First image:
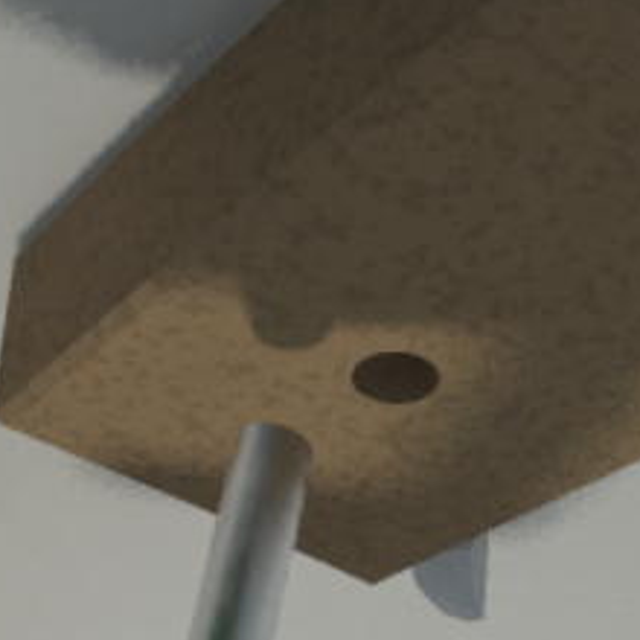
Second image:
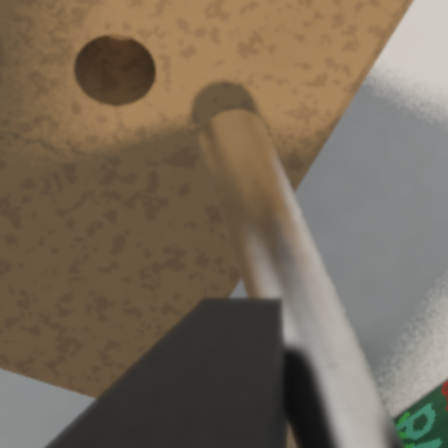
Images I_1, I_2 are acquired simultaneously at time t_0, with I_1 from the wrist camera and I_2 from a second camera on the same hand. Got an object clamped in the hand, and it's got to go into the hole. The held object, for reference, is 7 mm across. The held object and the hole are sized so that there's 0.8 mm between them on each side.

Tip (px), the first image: [275, 441]
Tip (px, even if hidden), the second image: [232, 137]
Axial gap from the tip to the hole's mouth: 11.0 mm
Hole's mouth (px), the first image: [395, 378]
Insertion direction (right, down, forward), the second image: [-0.14, -0.49, 0.86]
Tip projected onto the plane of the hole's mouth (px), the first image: [277, 344]
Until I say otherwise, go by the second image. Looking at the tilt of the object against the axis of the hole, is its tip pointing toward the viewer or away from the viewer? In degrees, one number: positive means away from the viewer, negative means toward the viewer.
0
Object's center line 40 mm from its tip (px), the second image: [336, 411]
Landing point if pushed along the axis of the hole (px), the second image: [228, 86]
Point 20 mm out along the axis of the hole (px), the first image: [398, 561]
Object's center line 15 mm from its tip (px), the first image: [243, 584]
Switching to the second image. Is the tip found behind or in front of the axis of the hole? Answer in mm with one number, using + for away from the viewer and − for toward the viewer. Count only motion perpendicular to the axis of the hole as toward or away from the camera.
1.6
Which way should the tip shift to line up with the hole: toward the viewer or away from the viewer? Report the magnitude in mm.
Toward, 1.6 mm
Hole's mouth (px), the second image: [115, 70]
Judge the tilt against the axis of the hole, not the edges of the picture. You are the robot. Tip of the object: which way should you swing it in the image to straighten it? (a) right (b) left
a
